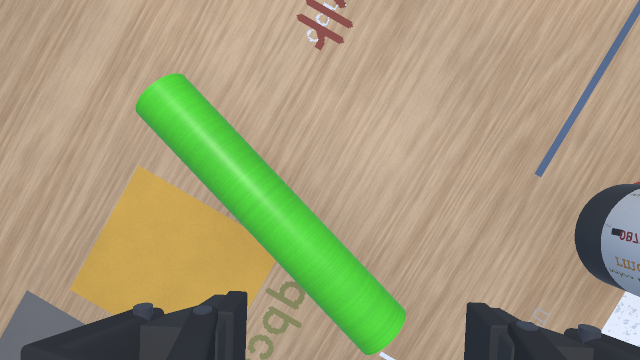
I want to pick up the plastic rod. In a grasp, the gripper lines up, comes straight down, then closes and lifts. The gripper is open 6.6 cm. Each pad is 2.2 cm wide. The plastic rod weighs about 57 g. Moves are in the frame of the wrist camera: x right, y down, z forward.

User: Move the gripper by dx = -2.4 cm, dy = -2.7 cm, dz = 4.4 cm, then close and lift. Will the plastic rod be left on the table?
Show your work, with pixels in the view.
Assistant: Open fingertips: (211, 224) and (364, 231)
Their height above the table: 0.8 cm
Way in: clear.
The fingers overlap it by 1.7 cm from their tips.
Width at the pads: 4.9 cm
Once gripped, the pads press on it head-on.
Weight: about 57 g
Center of mass: (272, 212), 1.0 cm horizontally from the middle of where it's gripped
The pads can hold that.
Answer: No.

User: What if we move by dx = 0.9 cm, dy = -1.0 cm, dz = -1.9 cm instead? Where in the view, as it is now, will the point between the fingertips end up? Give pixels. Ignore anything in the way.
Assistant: (399, 328)

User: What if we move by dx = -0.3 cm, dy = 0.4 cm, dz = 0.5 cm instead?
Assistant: (344, 342)

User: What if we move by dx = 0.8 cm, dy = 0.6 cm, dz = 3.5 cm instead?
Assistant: (366, 312)

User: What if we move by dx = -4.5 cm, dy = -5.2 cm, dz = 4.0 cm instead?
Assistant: (238, 168)
